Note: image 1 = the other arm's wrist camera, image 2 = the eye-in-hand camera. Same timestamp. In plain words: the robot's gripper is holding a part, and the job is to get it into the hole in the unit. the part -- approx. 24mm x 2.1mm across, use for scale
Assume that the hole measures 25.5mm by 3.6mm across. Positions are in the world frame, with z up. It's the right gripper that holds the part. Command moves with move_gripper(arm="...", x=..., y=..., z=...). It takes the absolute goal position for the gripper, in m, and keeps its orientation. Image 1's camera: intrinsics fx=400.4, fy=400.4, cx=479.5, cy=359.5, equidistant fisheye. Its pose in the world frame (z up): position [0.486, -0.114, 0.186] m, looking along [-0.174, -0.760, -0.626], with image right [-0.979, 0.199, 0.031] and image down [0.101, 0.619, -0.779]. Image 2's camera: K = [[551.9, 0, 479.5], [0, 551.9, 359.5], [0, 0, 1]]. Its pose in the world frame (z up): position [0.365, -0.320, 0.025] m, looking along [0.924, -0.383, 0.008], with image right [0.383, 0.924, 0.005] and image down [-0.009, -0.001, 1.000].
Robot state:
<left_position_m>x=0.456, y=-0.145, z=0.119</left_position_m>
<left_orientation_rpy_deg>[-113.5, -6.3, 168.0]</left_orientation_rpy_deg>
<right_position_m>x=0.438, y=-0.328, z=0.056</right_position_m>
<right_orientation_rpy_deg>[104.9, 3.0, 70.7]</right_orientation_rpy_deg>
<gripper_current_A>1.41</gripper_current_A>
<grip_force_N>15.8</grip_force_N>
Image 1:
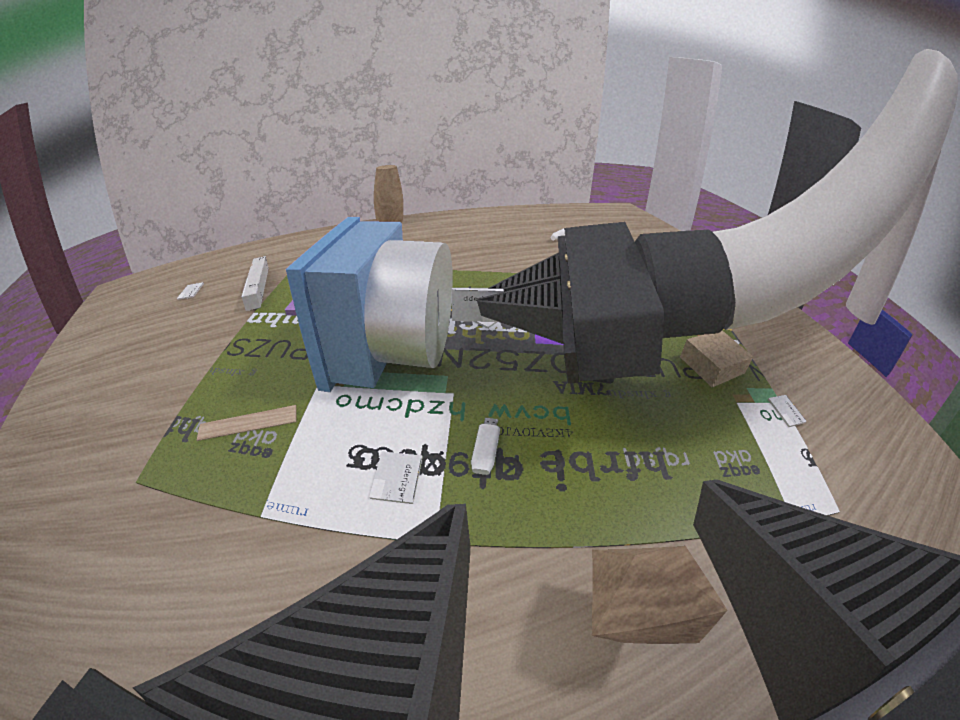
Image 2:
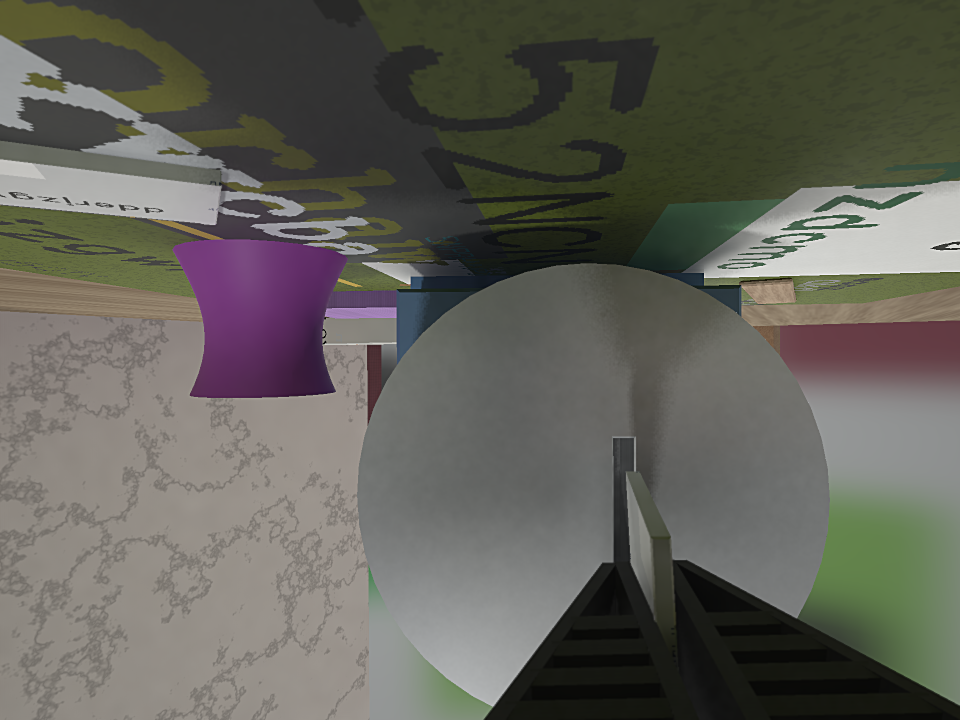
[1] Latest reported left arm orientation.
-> [-113.5, -6.3, 168.0]

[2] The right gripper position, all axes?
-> x=0.438, y=-0.328, z=0.056
